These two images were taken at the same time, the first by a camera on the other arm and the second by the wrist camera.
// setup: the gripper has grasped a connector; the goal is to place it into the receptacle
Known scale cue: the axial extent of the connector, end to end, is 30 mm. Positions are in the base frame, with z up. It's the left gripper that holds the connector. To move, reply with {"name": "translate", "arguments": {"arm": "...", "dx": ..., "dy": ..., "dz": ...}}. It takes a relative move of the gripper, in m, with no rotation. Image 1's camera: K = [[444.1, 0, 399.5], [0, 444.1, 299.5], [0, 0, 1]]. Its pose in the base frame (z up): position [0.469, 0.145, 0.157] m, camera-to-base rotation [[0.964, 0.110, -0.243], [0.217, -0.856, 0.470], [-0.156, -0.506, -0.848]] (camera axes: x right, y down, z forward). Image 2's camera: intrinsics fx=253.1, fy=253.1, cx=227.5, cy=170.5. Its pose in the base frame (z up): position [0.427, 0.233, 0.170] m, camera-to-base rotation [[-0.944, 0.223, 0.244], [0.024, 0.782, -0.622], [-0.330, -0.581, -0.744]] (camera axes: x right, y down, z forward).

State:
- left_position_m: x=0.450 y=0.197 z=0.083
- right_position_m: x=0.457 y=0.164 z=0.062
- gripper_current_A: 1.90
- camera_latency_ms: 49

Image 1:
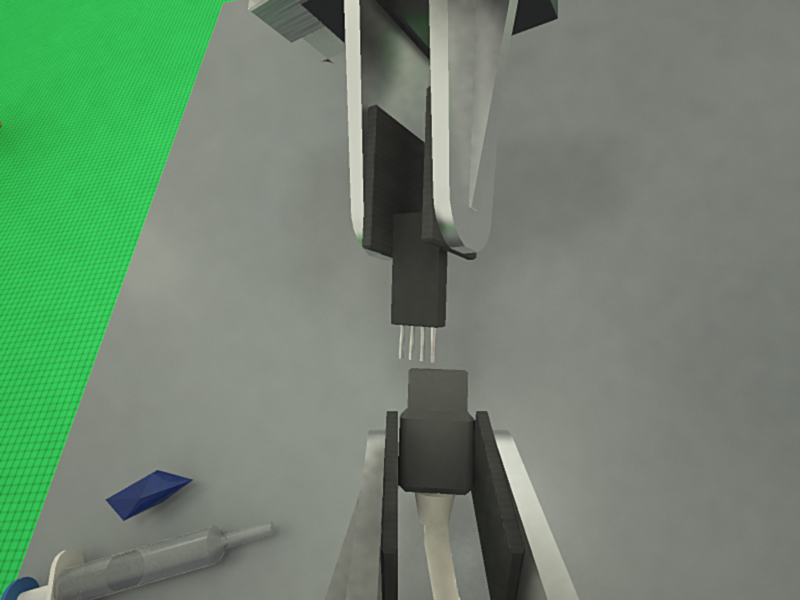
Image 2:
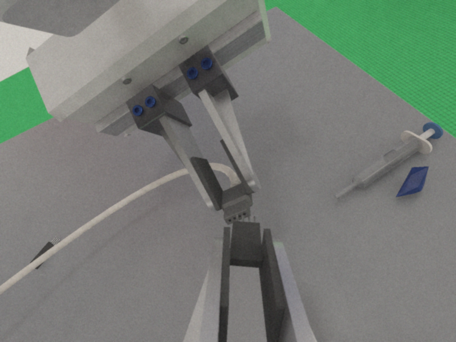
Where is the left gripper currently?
x=0.450 y=0.197 z=0.083

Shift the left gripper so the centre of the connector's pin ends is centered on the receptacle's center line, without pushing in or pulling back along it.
{"name": "translate", "arguments": {"arm": "left", "dx": 0.004, "dy": 0.001, "dz": -0.001}}
